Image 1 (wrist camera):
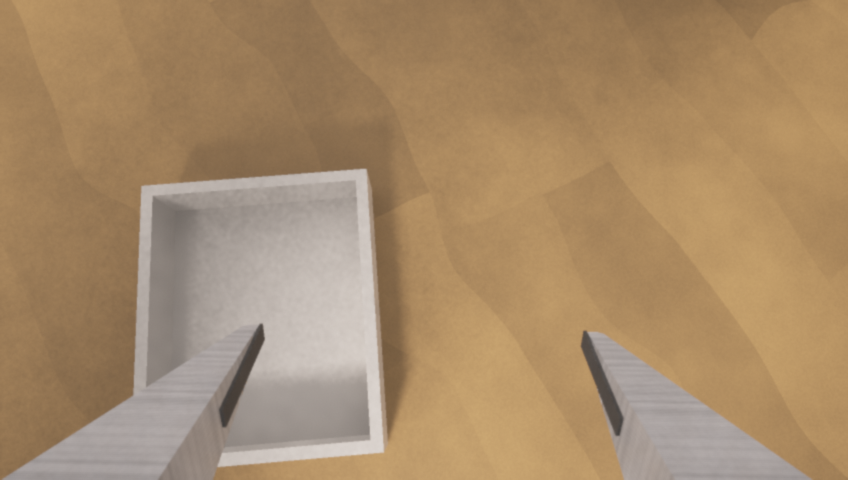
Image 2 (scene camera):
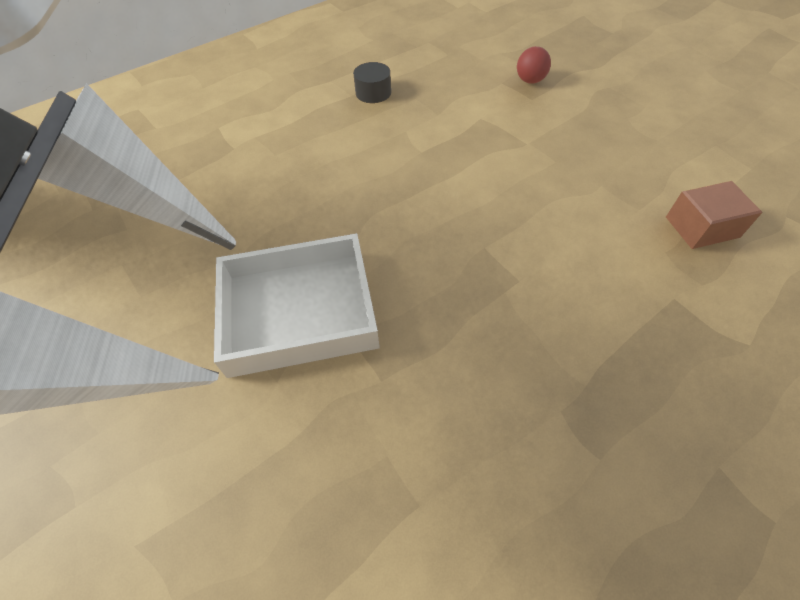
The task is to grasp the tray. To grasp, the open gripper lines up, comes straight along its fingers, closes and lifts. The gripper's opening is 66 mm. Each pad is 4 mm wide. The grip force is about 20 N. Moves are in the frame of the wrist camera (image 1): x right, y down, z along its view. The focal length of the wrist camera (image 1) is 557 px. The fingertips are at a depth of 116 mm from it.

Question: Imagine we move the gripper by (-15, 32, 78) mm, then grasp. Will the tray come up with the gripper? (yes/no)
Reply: yes

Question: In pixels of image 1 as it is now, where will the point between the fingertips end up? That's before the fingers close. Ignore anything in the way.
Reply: (379, 387)

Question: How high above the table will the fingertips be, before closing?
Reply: 11 mm

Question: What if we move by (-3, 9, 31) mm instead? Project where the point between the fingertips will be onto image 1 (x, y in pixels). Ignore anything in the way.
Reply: (410, 349)

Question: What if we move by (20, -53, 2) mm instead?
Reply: (516, 82)

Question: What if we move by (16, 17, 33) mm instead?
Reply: (483, 378)

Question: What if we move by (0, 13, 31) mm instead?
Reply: (423, 365)

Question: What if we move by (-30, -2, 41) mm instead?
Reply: (317, 303)
